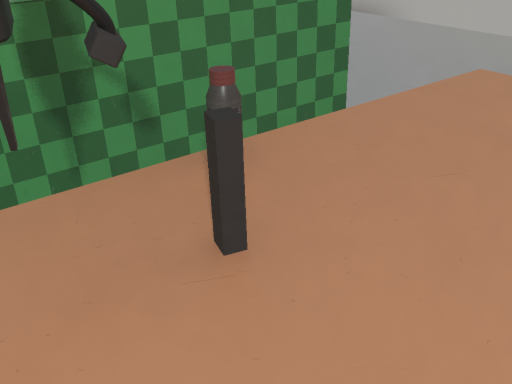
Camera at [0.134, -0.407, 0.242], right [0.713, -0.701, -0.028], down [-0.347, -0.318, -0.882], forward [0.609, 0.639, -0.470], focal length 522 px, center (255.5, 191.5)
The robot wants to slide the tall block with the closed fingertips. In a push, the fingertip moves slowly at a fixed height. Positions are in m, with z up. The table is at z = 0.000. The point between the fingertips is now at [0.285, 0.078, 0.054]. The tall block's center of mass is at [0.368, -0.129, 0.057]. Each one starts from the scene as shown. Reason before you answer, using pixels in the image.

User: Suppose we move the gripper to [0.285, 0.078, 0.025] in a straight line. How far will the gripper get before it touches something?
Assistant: Path of the gripper's tip: [14, 149] to [21, 176]
Height above the table: 0.054 m to 0.025 m
Nothing is in the way.
Answer: All the way

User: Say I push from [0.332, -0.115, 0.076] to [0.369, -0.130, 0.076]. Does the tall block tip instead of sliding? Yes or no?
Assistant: Center of mass: [226, 183]
Path: [176, 171] to [227, 161]
The push is 0.076 m up, and the edge of the base is 0.010 m past the center of mass.
Tipping takes table friction over about 0.1, and most tables have more.
Answer: Yes

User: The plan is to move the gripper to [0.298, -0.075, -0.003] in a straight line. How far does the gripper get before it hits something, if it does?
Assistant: Path of the gripper's tip: [14, 149] to [123, 257]
Height above the table: 0.054 m to -0.003 m
After 0.135 m, the body of the gripper hits the tall block at [231, 129].
Answer: About 0.135 m

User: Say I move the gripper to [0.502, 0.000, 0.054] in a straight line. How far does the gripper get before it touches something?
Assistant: Path of the gripper's tip: [14, 149] to [240, 109]
Height above the table: 0.054 m to 0.054 m
After 0.193 m, a finger hits the bottle at [207, 98].
Answer: About 0.193 m
